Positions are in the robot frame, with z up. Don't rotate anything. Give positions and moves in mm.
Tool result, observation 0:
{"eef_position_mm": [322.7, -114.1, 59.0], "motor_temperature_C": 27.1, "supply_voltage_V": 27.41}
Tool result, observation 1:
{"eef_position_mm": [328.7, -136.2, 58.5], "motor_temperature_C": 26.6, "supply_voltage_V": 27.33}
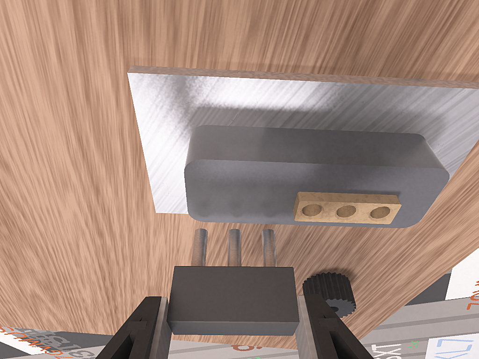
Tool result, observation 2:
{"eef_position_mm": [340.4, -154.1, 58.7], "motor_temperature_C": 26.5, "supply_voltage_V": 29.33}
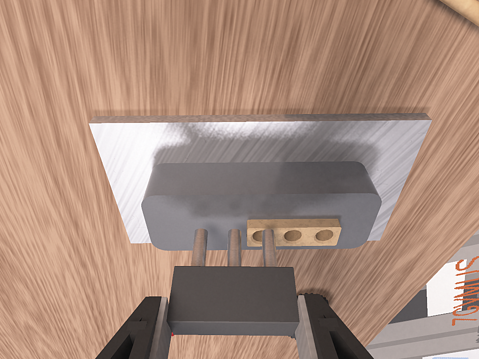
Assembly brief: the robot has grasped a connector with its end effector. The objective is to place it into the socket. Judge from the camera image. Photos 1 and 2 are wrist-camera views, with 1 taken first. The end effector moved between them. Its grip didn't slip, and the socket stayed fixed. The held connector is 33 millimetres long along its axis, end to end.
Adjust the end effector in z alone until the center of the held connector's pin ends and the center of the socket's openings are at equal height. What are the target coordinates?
[340.4, -154.1, 56.2]
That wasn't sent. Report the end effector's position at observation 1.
[328.7, -136.2, 58.5]
